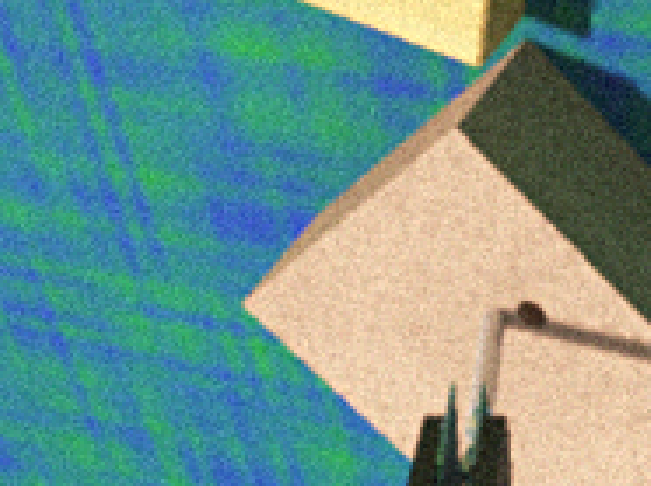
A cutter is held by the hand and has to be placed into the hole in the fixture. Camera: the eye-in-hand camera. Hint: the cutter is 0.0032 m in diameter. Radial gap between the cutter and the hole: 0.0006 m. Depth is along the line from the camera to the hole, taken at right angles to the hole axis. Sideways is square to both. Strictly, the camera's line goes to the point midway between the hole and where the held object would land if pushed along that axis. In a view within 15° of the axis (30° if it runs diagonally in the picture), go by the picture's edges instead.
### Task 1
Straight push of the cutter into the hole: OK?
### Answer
Not yet. Swing the cutter's tail end 13.1° to the left and 19.2° further from the camera, pivoting on its leading end. Shift the cutter 3.7 mm to the right and 4.0 mm nearer to the camera. Then guide it straight in.

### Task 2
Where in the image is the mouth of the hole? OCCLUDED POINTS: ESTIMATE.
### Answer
(531, 313)

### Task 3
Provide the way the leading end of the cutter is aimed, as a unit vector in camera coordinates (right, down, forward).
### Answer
[-0.01, -0.55, 0.83]

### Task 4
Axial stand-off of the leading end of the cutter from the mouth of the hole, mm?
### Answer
0.7 mm

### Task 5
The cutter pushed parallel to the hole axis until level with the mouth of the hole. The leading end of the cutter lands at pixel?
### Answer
(496, 315)
